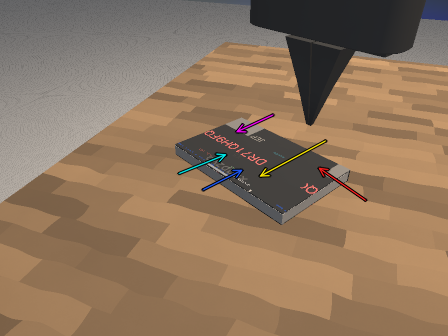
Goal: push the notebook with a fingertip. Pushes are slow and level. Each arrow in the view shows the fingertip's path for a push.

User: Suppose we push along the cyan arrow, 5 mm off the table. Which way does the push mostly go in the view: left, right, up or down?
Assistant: right

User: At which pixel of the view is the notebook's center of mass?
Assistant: [257, 161]

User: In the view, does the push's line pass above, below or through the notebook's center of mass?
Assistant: Above it

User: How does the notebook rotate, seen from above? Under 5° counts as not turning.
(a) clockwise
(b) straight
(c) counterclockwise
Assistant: a
